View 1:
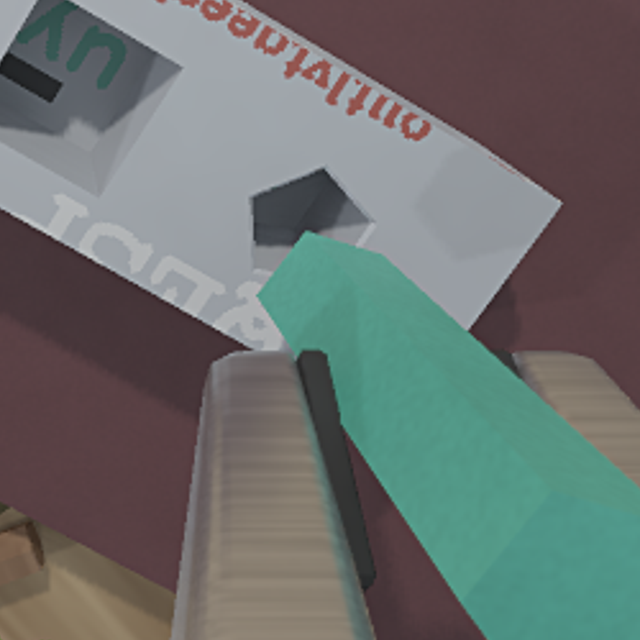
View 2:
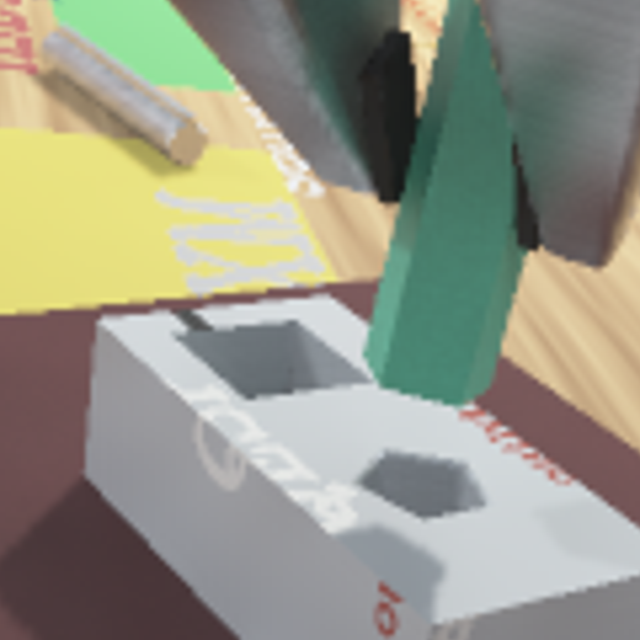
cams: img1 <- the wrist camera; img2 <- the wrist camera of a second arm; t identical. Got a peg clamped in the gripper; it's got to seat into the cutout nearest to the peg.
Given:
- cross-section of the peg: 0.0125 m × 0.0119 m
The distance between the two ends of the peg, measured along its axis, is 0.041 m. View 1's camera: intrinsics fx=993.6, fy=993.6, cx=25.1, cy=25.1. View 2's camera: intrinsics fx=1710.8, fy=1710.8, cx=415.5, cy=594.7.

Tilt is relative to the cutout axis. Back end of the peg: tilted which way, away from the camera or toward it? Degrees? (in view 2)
Away from the camera, 4°
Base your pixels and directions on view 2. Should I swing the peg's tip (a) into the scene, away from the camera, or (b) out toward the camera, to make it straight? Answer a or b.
a
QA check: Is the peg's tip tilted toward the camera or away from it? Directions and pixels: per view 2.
The tip is tilted 4° toward the camera.
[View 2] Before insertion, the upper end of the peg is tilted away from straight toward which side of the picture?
Right
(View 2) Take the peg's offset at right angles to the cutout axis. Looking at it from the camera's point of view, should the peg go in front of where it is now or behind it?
behind
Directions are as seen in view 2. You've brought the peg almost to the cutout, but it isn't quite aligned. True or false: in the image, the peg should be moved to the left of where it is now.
False
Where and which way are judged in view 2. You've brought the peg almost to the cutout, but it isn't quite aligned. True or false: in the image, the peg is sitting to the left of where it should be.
True
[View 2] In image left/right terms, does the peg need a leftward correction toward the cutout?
No
